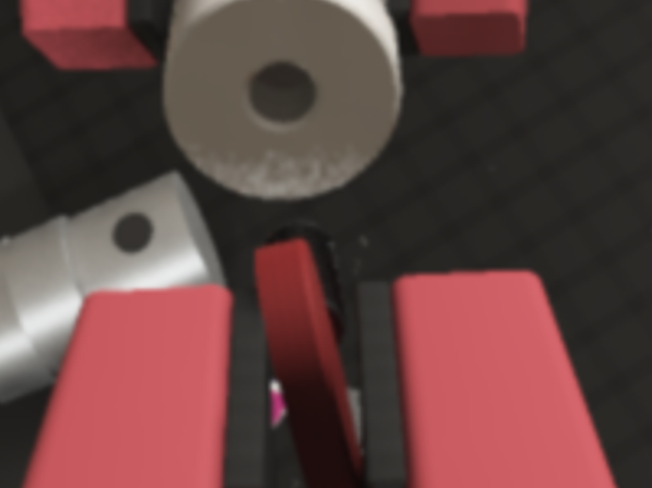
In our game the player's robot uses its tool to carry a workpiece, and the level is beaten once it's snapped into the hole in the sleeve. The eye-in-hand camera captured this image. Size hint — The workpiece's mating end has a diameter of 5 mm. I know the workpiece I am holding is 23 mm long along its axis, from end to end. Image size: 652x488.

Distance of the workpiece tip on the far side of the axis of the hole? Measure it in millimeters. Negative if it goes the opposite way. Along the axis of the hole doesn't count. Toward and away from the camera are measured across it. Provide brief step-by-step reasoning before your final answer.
Tip at (297, 250), hole at (282, 95)
Gap along the axis ≈ 26.0 mm
Pushed straight in, it lands at (296, 87)
Its miss has a component of 8.0 px toward the camera
Scale that way ≈ 11.34 px/mm
Offset = 8.0 / 11.34 = 0.7 mm
Answer: -0.7

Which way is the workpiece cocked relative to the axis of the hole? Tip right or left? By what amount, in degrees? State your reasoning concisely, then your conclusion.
Tip at (297, 250)
20 mm back along its center line: (318, 421)
If it were straight, that would be at (298, 422)
The difference has a component of 19.8 px right
At about 17.15 px/mm, that's 19.8 / 17.15 = 1.2 mm
Its tail end leans asin(1.2 / 20) = 3° that way, so its tip points left
Answer: Left, 3°
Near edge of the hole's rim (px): (282, 65)
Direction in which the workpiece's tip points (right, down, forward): [-0.10, -0.37, 0.92]
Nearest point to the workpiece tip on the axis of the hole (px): (280, 260)
